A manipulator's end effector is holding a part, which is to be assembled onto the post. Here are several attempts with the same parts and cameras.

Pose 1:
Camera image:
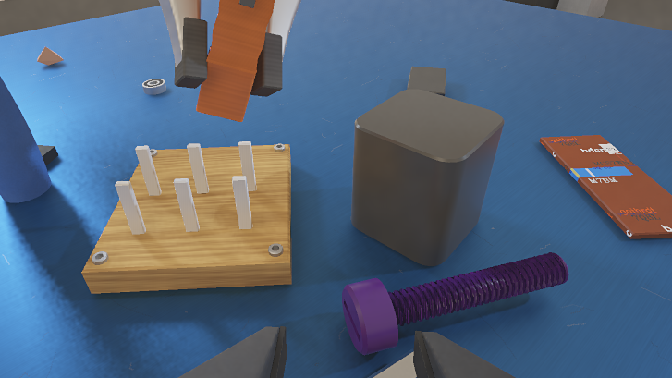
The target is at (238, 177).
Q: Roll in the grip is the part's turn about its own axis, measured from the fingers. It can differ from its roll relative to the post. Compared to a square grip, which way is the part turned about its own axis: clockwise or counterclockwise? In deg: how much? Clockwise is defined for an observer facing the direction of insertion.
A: 18° clockwise

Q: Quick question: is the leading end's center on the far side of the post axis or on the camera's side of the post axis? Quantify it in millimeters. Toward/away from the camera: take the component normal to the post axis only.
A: 3.4 mm to the far side

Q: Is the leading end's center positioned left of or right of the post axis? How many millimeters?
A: 2.6 mm left
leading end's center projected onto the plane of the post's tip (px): (231, 173)
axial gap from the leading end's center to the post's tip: 27.8 mm

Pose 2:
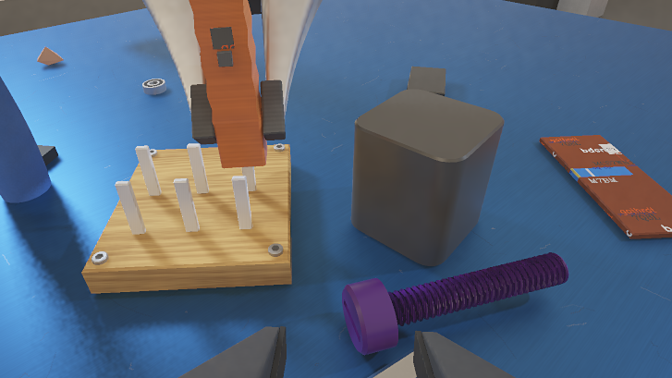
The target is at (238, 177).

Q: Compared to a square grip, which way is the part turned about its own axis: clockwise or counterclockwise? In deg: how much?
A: 2° clockwise

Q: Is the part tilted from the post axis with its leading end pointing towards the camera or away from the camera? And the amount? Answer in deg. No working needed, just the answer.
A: 1° towards

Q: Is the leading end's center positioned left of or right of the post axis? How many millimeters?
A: 3.5 mm right
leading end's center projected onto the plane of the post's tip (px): (247, 176)
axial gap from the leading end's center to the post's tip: 8.4 mm

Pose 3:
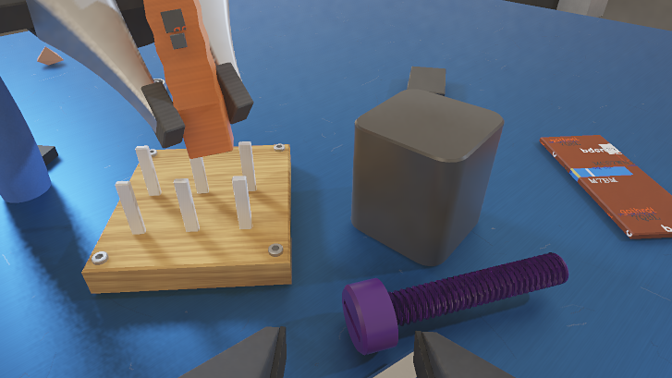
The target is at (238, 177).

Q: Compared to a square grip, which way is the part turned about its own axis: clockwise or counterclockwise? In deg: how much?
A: 28° clockwise

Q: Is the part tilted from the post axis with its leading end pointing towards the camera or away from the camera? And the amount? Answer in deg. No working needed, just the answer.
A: 11° towards

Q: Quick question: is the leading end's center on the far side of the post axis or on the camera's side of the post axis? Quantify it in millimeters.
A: 5.5 mm to the far side

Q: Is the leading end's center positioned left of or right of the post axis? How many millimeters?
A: 7.9 mm left
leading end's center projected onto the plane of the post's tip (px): (216, 172)
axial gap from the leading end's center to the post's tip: 11.0 mm

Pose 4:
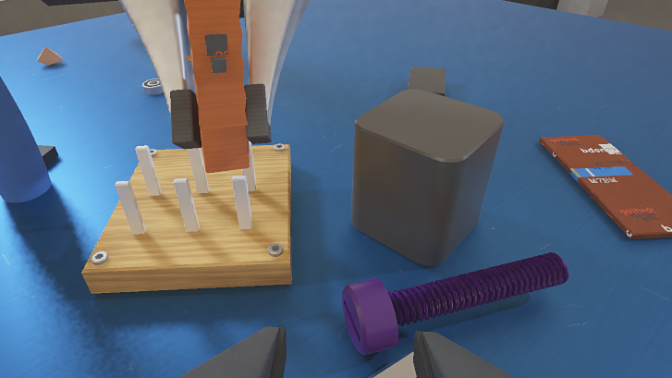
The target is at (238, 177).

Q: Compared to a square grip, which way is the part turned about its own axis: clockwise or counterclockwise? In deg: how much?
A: 14° counterclockwise

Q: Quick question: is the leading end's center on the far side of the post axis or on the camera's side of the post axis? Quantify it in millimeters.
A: 1.6 mm to the far side

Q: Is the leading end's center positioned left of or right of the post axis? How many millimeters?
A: 3.7 mm left
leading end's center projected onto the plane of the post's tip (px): (228, 176)
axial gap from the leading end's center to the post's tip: 6.9 mm

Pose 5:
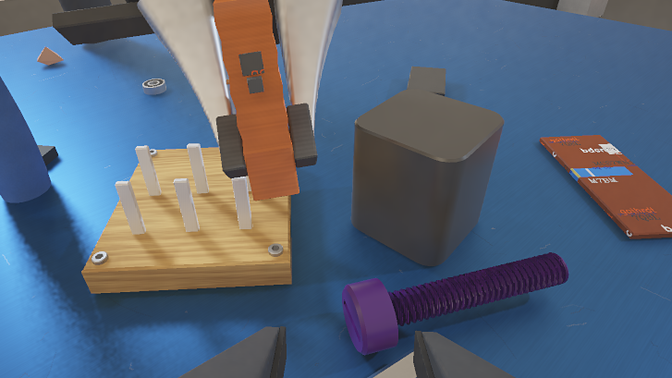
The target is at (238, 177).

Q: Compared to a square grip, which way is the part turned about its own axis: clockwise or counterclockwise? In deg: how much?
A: 0°

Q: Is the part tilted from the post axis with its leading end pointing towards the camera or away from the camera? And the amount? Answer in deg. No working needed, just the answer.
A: 6° towards

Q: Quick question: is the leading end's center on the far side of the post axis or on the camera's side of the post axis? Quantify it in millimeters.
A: 14.1 mm to the camera's side

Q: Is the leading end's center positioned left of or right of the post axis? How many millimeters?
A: 13.0 mm right
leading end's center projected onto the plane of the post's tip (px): (276, 195)
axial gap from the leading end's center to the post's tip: 3.4 mm

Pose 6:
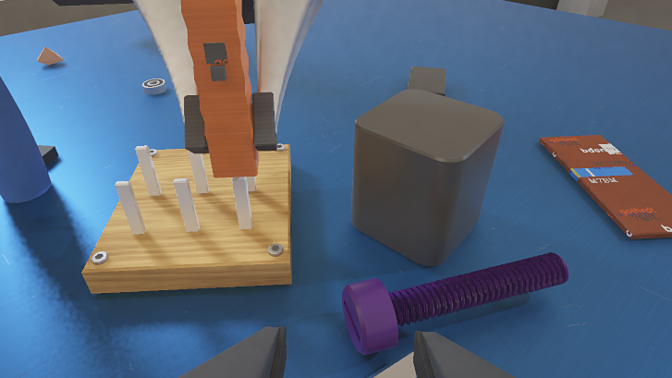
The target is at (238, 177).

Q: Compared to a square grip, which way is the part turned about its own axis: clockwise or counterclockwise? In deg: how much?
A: 0°

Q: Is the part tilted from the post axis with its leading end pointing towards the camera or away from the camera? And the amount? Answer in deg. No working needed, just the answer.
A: 0°

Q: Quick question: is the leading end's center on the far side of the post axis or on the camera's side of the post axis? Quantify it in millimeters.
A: 0.1 mm to the camera's side

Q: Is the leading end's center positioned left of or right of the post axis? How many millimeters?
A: 0.0 mm
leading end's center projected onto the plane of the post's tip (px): (238, 177)
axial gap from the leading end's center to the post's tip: 4.6 mm

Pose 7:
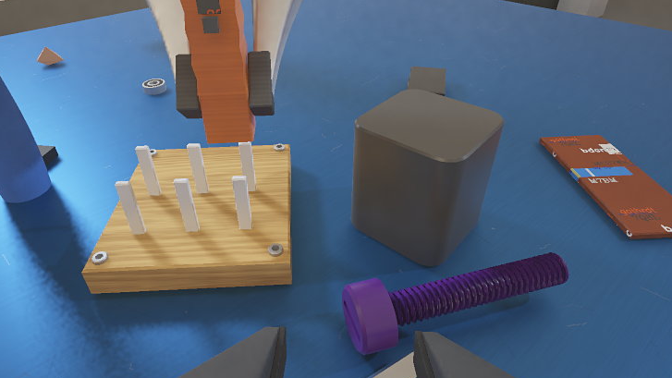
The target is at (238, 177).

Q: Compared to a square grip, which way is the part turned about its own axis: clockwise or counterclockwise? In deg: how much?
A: 0°

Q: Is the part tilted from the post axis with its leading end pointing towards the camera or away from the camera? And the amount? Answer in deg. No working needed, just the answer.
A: 0°

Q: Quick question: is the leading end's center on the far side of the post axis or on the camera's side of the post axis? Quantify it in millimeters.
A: 0.0 mm

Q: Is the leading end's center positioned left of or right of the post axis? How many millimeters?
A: 0.0 mm
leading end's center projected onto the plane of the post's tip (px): (238, 177)
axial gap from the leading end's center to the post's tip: 19.2 mm

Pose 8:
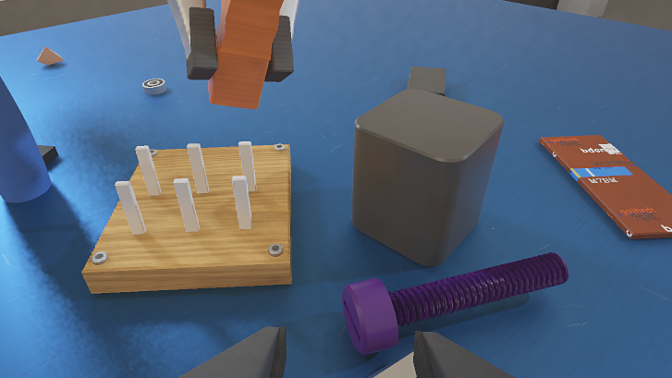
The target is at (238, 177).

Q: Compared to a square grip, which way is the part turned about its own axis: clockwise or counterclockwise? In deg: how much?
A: 7° clockwise

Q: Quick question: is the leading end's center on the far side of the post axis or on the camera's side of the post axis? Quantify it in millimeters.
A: 1.2 mm to the far side

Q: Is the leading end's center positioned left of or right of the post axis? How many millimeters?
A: 1.7 mm right
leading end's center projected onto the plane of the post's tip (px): (243, 174)
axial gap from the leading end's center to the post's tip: 32.4 mm
